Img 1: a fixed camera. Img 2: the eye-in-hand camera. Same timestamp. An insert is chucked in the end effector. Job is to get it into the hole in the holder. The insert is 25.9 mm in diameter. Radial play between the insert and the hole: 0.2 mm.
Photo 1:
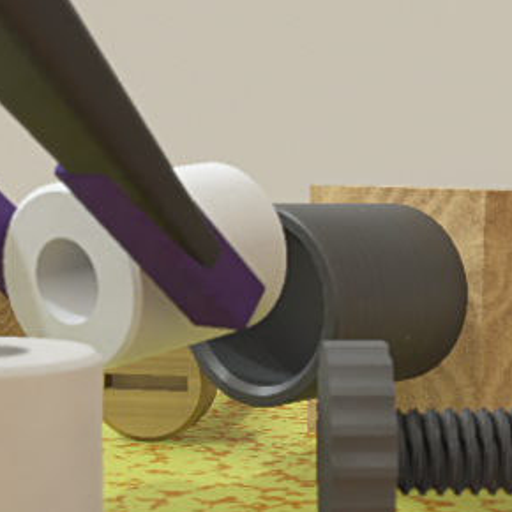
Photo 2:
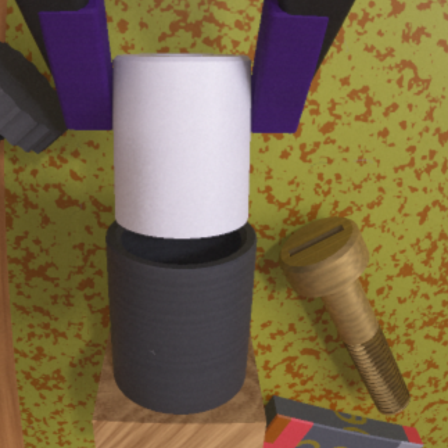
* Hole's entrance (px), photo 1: [254, 306]
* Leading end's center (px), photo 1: [219, 247]
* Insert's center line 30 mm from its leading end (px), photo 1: [73, 279]
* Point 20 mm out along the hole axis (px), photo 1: [166, 315]
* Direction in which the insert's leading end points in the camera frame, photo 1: [0.52, -0.21, 0.83]
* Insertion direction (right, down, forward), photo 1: [0.53, -0.10, 0.84]
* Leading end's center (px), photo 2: [181, 215]
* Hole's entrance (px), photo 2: [181, 232]
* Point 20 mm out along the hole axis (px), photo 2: [182, 144]
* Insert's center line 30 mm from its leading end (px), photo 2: [182, 61]
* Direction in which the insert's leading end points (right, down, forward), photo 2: [-0.01, 0.99, 0.13]
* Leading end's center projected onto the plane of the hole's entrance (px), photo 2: [181, 253]
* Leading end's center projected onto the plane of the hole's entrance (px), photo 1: [255, 246]
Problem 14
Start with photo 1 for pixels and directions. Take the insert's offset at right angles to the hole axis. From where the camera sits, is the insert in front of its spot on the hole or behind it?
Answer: in front
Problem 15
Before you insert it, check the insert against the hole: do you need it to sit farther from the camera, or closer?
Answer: Farther
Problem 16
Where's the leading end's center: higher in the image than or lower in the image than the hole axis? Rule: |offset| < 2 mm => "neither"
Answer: Higher
